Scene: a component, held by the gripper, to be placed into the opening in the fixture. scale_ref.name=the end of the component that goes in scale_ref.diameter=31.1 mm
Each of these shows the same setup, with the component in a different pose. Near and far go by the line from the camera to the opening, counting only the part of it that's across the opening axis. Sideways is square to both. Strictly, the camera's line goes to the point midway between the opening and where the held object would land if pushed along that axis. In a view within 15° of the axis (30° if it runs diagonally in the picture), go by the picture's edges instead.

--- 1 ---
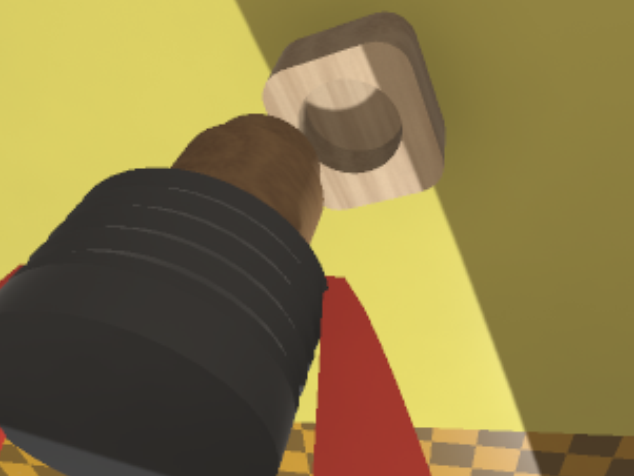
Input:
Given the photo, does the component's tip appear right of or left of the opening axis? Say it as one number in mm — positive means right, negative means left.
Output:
-19.0

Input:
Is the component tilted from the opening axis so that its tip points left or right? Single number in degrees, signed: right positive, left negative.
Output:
4
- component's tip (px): (267, 161)
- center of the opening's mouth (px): (349, 128)
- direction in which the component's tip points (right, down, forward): [0.18, -0.65, 0.74]

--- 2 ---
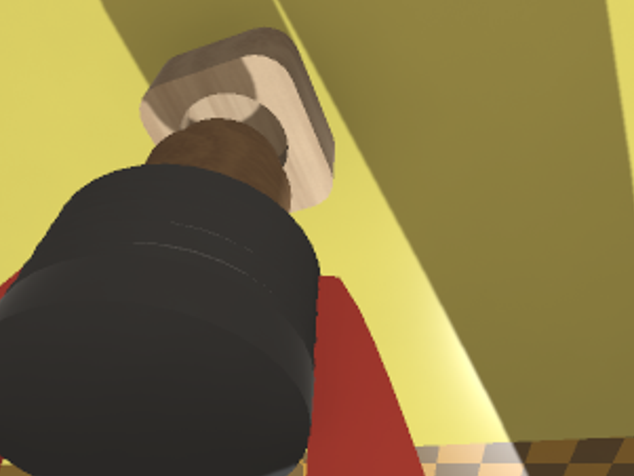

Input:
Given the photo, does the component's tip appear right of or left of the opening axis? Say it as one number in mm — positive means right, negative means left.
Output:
0.0

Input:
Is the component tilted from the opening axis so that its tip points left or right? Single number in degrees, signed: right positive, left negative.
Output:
0

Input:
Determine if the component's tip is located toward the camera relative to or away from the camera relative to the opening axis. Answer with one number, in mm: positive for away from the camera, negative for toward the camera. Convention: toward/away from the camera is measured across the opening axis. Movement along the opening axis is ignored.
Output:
0.0
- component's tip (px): (226, 166)
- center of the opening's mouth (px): (234, 144)
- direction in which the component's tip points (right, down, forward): [-0.02, -0.63, 0.78]
